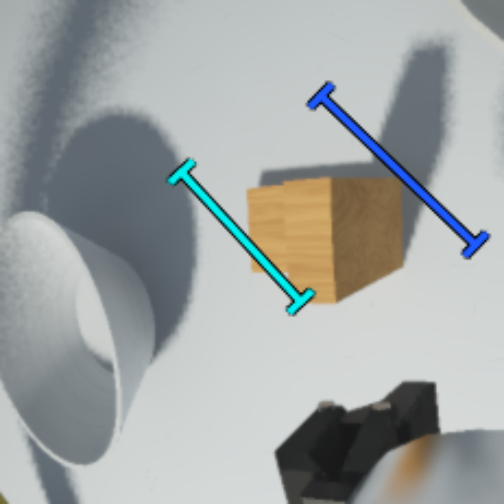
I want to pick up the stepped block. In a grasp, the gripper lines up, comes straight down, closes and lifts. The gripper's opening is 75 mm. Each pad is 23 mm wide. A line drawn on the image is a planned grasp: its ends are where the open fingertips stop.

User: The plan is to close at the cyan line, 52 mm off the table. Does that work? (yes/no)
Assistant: no
